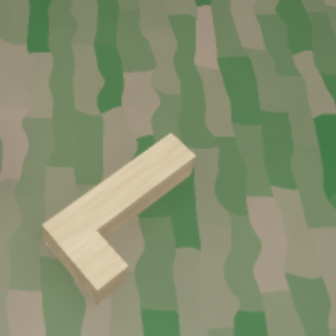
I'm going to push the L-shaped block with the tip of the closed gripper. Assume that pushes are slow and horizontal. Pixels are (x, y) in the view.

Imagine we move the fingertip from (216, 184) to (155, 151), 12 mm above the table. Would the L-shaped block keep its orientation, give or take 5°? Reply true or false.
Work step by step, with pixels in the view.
In the view, it goes mostly left.
The center of mass is at (115, 212).
The push's line passes above the center of mass.
Pushing left, above the center of mass, turns it counterclockwise.
Answer: false
